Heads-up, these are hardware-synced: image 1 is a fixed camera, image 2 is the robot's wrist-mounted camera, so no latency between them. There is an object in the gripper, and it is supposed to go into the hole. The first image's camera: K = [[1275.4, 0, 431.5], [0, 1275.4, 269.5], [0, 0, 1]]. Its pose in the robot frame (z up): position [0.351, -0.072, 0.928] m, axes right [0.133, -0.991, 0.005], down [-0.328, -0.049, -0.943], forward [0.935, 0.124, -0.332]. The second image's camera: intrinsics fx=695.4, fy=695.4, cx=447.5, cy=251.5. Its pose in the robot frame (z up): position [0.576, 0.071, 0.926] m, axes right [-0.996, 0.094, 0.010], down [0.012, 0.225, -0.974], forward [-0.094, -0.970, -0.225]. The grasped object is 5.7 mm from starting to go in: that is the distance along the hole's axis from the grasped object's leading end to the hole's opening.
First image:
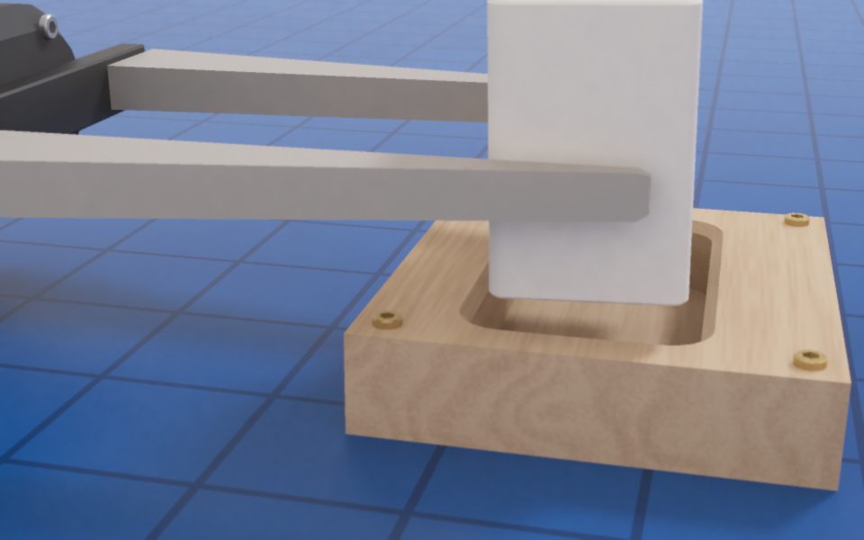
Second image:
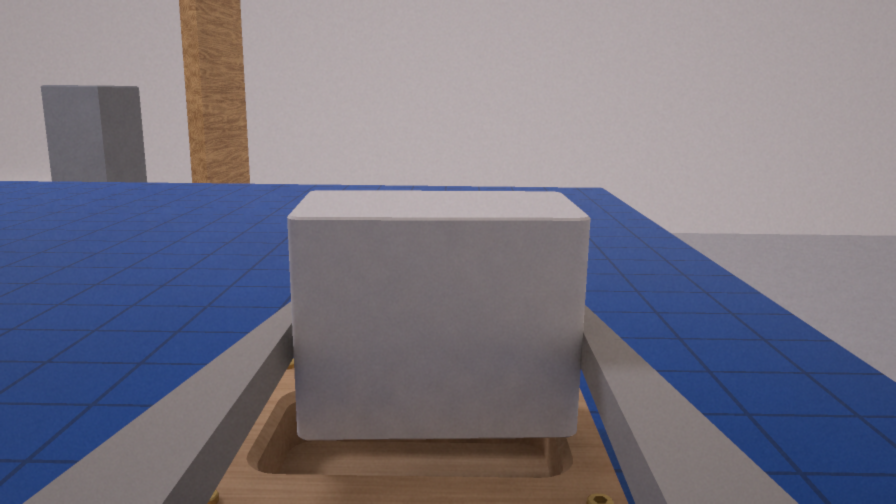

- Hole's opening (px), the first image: (602, 267)
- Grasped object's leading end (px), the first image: (597, 245)
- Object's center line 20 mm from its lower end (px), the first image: (600, 133)
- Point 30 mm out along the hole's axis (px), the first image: (611, 102)
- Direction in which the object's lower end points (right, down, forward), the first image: [0.02, 0.94, 0.33]
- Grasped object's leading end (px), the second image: (436, 404)
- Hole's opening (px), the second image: (413, 427)
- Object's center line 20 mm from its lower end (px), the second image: (437, 320)
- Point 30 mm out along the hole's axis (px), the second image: (413, 299)
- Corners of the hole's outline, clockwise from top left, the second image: (291, 390), (544, 394), (567, 472), (249, 468)
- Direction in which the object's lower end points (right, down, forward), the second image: [-0.01, 0.97, 0.25]
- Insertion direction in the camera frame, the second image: [-0.01, 0.97, 0.22]
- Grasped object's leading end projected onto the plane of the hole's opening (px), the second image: (436, 428)
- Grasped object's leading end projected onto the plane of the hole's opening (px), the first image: (596, 276)
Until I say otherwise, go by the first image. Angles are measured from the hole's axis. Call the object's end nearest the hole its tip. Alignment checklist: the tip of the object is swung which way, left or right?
right
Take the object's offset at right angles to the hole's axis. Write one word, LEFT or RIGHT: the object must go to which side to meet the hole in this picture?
RIGHT
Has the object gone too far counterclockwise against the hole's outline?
Yes
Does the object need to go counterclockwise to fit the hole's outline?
No
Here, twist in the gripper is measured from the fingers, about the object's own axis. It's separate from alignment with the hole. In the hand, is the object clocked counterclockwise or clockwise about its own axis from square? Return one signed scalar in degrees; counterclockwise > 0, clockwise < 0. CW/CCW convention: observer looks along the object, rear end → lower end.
+3.6
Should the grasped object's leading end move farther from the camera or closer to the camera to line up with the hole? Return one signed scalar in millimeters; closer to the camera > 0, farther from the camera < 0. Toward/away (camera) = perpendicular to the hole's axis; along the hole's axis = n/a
-5.1
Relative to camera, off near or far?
Near
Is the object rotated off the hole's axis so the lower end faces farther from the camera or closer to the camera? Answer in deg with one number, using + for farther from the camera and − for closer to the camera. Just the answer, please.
0.0
